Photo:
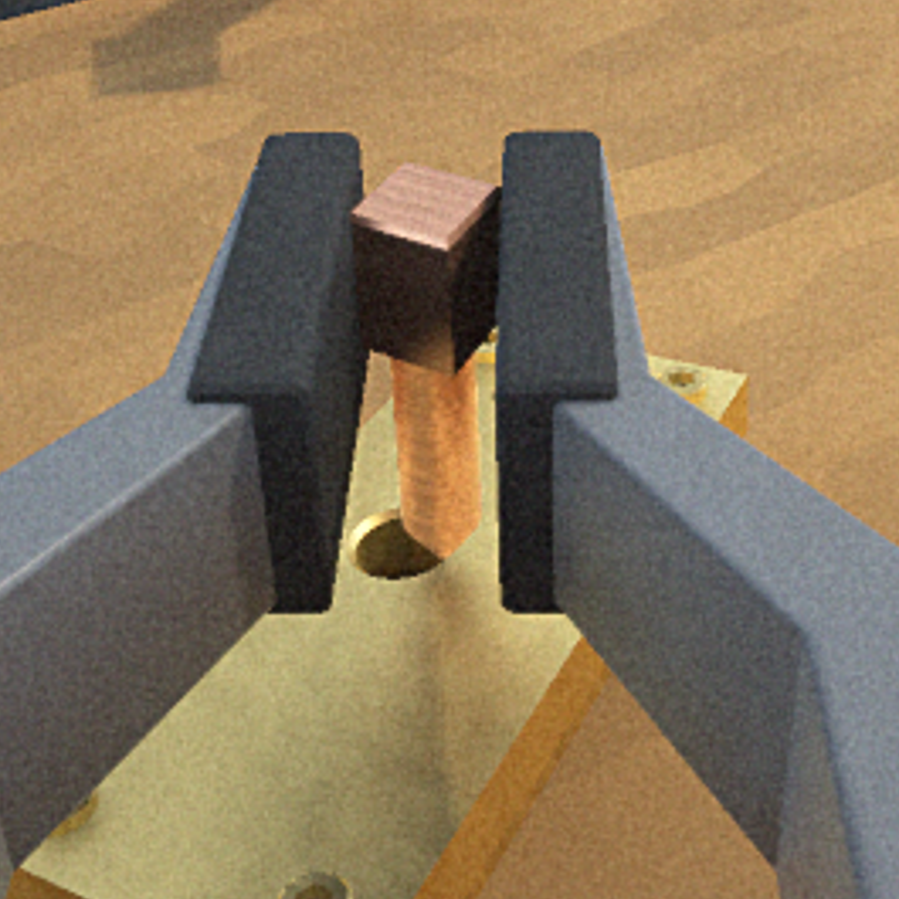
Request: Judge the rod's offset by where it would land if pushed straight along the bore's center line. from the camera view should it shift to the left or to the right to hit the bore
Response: to the left
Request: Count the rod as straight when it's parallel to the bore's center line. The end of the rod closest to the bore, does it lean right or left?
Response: It leans left.
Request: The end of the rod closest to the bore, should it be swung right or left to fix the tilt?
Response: It should be swung right.
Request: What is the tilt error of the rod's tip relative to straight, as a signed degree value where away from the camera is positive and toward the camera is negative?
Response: +7°
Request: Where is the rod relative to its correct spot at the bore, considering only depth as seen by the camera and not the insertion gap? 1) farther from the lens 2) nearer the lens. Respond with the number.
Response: 2
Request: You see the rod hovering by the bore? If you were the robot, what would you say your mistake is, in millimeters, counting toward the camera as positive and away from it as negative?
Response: +3 mm
